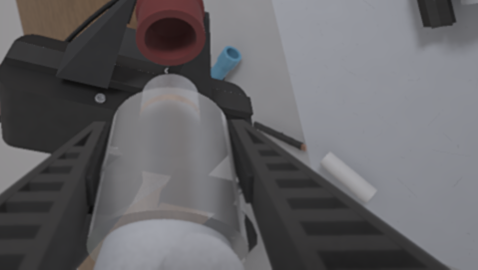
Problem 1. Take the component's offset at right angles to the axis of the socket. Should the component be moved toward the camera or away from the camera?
toward the camera

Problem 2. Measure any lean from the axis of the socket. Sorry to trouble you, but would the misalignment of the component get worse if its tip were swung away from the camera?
Yes
